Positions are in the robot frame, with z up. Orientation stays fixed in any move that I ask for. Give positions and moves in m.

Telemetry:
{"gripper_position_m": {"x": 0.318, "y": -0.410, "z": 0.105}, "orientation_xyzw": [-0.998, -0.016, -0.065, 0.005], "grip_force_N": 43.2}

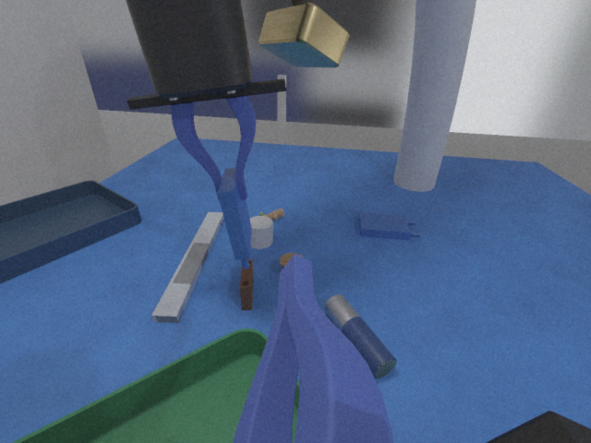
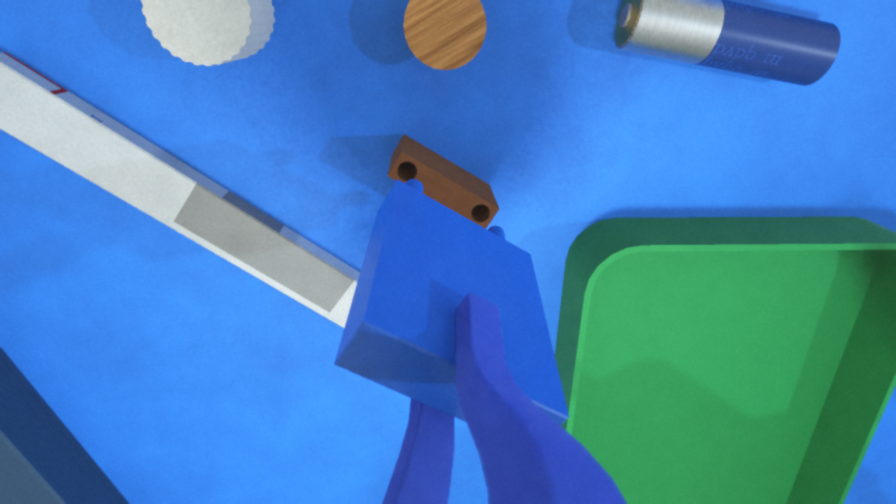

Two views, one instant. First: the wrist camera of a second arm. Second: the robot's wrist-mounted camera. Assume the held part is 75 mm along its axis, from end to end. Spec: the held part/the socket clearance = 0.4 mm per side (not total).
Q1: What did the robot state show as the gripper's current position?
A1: {"x": 0.318, "y": -0.410, "z": 0.105}

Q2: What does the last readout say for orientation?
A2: [-0.998, -0.016, -0.065, 0.005]
